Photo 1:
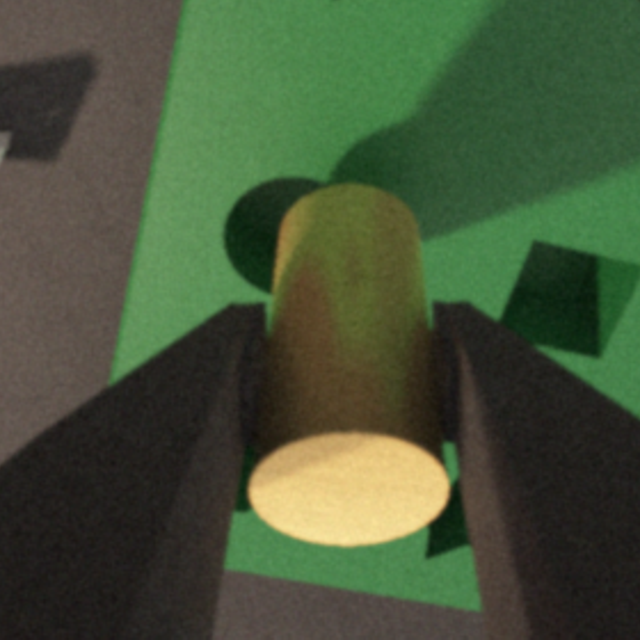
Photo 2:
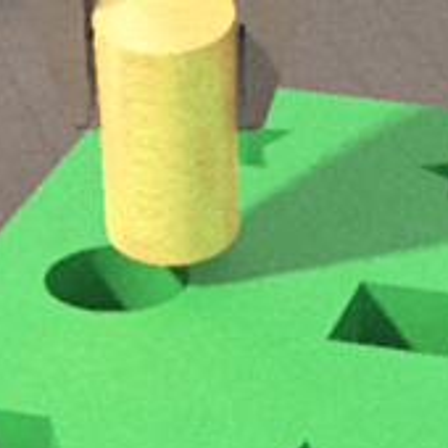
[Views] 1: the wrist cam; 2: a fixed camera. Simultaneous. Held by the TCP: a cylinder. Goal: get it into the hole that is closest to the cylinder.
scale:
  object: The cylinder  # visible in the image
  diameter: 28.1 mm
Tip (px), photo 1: (349, 238)
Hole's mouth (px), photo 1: (295, 240)
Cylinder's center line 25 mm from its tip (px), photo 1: (349, 340)
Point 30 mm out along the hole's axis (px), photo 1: (283, 334)
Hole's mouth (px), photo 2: (116, 278)
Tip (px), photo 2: (173, 224)
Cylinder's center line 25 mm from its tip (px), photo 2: (168, 125)
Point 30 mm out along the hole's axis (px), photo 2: (111, 148)
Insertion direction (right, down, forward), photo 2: [0.02, 0.82, 0.57]
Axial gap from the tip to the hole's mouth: 9.4 mm
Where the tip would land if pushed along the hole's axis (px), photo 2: (174, 264)
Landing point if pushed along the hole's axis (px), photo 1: (349, 214)
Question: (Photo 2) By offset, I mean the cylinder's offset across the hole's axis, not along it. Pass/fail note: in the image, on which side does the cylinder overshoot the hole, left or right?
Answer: Right
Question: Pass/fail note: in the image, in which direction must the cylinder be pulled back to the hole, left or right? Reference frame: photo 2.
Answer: Left
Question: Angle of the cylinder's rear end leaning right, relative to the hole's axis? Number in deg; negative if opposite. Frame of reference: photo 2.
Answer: -1
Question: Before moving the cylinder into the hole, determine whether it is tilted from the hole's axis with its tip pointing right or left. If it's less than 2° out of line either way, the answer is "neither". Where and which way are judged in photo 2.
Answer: neither
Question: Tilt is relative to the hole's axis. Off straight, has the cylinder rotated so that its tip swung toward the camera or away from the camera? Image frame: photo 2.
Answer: Away from the camera
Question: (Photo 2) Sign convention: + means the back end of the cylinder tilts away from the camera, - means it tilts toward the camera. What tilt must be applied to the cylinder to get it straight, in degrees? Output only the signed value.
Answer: +10
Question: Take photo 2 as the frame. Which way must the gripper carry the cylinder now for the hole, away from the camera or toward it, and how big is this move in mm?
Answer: Toward the camera, 5.4 mm.
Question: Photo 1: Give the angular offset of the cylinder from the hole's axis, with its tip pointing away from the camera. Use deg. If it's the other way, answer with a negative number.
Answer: -10
